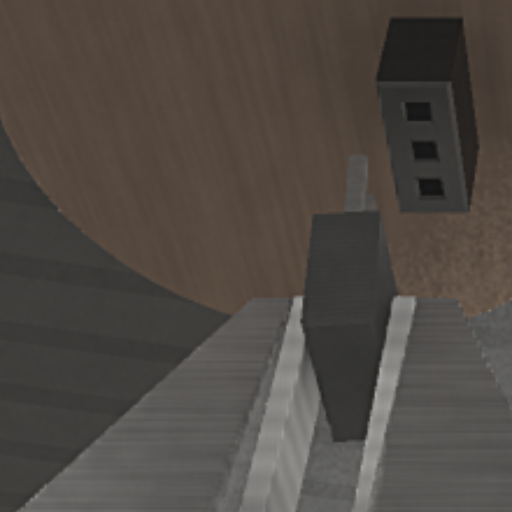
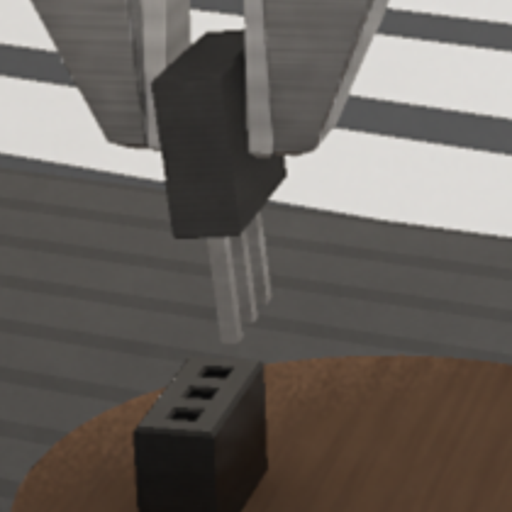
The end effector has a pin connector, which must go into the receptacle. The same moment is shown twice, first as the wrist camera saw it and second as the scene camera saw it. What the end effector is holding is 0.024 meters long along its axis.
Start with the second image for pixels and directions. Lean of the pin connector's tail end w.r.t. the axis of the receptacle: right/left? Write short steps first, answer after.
Leading end at (247,320)
20 mm back along its center line: (217,100)
If it were straight, that would be at (239,100)
The difference has a component of 21.2 px left
At about 11.65 px/mm, that's 21.2 / 11.65 = 1.8 mm
Its tail end leans asin(1.8 / 20) = 5° that way, so its leading end points right
Final answer: Left
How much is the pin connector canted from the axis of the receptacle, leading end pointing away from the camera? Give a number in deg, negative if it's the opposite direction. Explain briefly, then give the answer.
If it were straight, the pin connector would be seen about 69° from end-on
It's seen about 71° from end-on
Its tail end leans 71 - 69 = 2° away from the camera, so its leading end points towards the camera
Final answer: -2
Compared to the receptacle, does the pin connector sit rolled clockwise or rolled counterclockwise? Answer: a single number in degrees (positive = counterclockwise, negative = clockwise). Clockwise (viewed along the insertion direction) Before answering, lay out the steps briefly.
Across its leading end, its midline runs from (238,320) to (255,319)
Matched to the receptacle, that would run from (238,320) to (255,319)
So it's rolled about 0°
Final answer: 0
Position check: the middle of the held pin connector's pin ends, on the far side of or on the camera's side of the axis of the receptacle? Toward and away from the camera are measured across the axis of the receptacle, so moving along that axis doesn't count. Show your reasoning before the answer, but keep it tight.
The second image: leading end at (247,320), receptacle at (200,392)
The first image: leading end at (366,199), receptacle at (423,152)
Let g be the gap along the axis, d the offset away from the second image's camera, and s the offset to the right in the second image
s ≈ 4.5 mm
In the second image it looks 6.3 mm out along the axis: 0.92 g + 0.38 d = 6.3
In the first image it looks -4.6 mm across the axis (right is positive): 0.52 d - 0.85 s = -4.6
Solving: g = 7.5 mm, d = -1.5 mm
Final answer: Camera's side
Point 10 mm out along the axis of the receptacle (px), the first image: (411,218)
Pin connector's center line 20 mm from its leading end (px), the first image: (355,349)
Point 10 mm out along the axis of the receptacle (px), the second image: (195,289)
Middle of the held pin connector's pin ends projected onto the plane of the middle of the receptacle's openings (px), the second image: (249,396)
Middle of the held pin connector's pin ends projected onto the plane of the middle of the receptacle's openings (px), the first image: (377,151)
